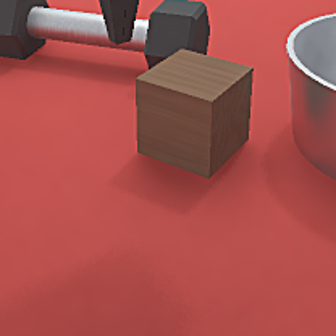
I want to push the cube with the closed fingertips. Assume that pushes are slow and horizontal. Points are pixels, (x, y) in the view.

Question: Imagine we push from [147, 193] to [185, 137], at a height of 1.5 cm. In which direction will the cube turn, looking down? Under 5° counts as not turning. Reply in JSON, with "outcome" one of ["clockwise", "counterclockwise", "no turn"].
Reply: {"outcome": "no turn"}
